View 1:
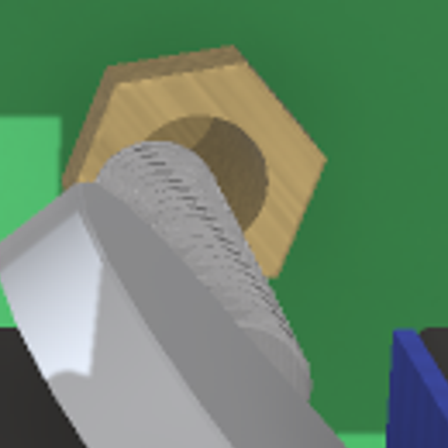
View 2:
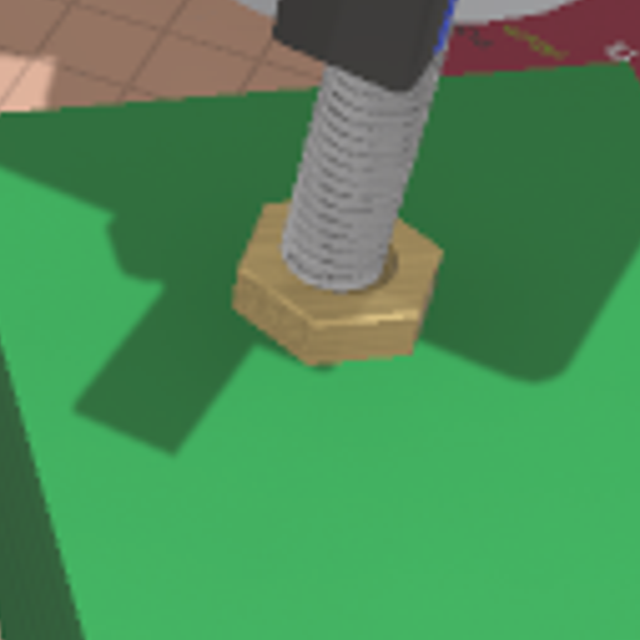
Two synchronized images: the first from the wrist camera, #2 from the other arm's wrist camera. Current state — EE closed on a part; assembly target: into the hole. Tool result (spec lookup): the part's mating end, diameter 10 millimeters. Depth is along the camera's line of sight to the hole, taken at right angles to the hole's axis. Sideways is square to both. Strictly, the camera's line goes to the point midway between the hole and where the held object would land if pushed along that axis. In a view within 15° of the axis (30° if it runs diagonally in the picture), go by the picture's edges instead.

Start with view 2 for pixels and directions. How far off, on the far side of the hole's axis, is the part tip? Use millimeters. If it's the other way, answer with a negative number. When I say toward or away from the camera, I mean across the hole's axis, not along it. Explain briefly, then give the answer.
View 2: leading end at (330, 257), hole at (341, 256)
View 1: leading end at (152, 198), hole at (198, 182)
Let g be the gap along the axis, d the offset away from view 2's camera, and s the offset to the right in view 2
s ≈ -1.0 mm
In view 2 it looks -0.3 mm out along the axis: 0.76 g + 0.65 d = -0.3
In view 1 it looks -3.6 mm across the axis (right is positive): 0.98 d - 0.2 s = -3.6
Solving: g = 2.9 mm, d = -3.9 mm
Answer: -3.9
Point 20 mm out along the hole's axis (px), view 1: (250, 279)
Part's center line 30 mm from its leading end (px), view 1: (233, 390)
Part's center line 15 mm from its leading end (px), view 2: (364, 132)
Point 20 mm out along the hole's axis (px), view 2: (372, 87)
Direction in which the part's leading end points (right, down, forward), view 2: [-0.13, 0.69, 0.71]
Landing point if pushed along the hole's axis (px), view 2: (326, 281)
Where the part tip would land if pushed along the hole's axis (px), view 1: (146, 185)
